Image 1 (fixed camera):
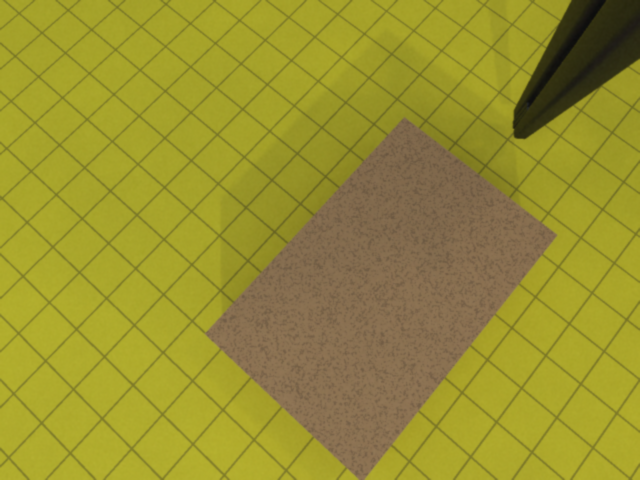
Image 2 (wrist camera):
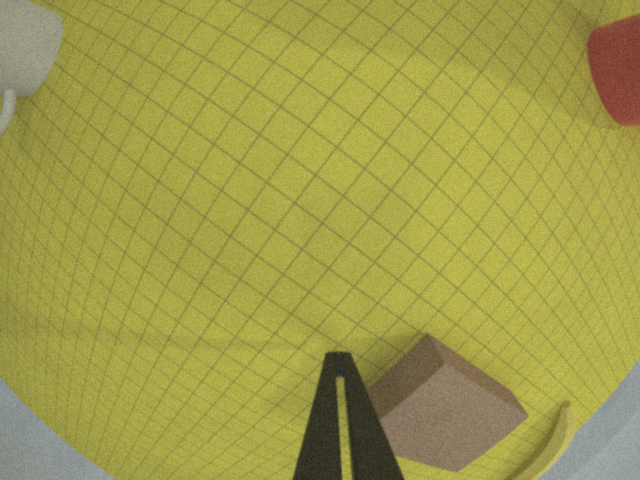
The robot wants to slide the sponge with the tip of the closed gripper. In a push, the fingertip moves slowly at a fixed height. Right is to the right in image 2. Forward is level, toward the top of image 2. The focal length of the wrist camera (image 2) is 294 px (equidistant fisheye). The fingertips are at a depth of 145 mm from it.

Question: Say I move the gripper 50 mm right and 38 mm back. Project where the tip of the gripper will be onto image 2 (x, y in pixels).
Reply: [417, 397]

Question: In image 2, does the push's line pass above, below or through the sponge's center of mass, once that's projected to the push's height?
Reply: Through it

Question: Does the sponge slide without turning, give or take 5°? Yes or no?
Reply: Yes
